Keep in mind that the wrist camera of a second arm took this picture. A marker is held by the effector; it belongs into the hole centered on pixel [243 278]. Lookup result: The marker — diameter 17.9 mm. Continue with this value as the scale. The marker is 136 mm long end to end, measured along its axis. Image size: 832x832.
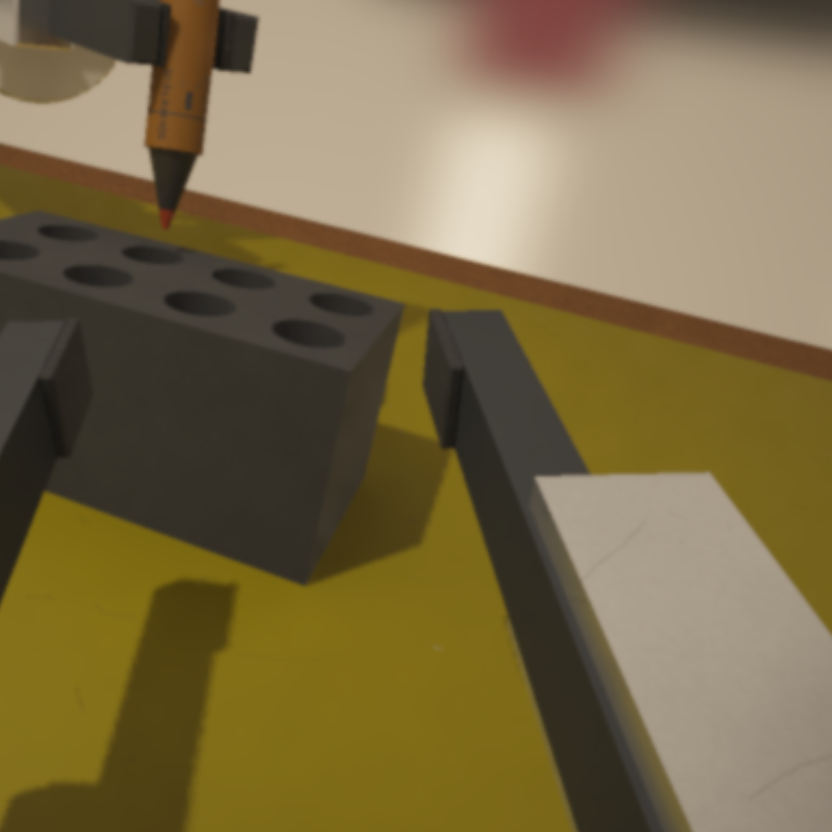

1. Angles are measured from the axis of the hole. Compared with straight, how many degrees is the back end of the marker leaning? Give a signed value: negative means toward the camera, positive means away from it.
+11°
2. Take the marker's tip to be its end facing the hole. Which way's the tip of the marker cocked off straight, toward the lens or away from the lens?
Toward
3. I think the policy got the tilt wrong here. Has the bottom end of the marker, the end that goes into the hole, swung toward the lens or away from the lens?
toward
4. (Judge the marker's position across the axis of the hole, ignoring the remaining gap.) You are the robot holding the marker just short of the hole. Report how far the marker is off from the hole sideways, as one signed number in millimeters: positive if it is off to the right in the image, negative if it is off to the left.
-25.5 mm
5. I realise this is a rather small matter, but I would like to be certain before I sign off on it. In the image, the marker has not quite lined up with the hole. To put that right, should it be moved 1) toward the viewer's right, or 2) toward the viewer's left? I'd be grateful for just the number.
1
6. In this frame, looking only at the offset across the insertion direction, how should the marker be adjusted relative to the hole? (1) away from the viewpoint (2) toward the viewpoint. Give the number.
2
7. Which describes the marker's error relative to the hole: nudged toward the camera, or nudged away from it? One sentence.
It's nudged away from the camera.
